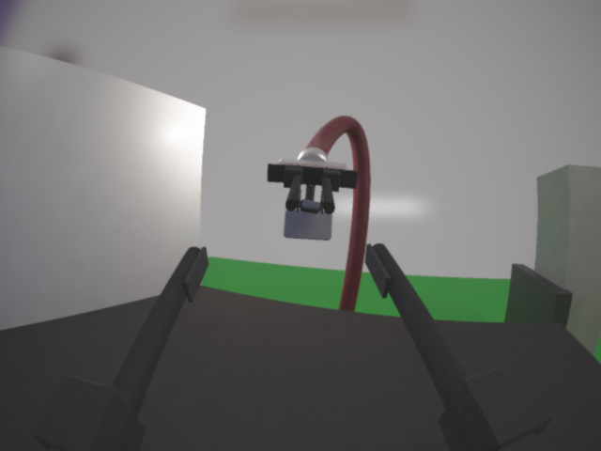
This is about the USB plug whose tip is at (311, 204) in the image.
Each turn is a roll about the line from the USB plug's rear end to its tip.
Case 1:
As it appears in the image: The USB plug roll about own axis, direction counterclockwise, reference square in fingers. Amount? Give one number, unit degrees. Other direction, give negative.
-5.7
